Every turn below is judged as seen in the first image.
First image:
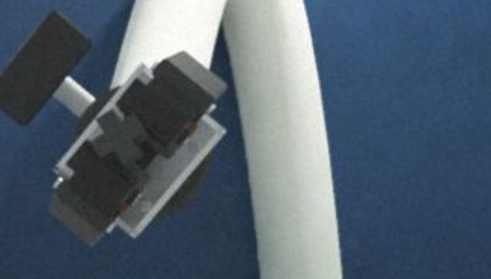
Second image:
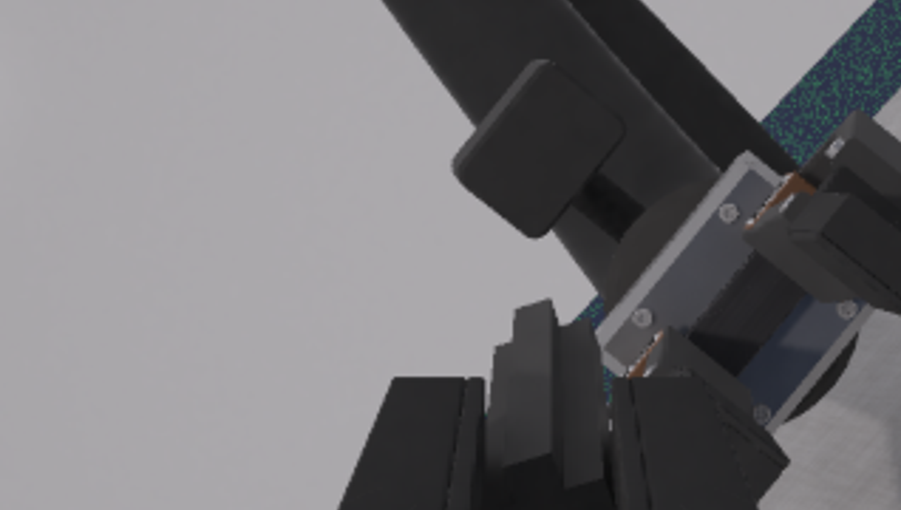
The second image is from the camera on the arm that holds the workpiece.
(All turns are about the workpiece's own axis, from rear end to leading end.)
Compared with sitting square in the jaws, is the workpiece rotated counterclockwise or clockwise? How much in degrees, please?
18° clockwise
